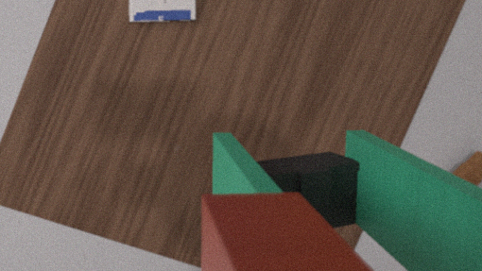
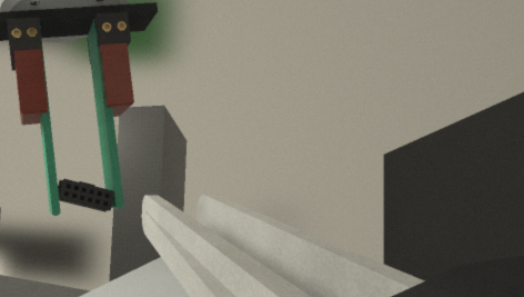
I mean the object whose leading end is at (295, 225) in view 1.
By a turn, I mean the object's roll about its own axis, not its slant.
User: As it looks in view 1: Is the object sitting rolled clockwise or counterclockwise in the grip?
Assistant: counterclockwise
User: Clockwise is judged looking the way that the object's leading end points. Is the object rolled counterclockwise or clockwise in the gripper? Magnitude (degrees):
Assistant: counterclockwise, 20°
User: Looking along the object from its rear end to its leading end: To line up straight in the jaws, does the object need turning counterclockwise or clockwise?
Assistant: clockwise
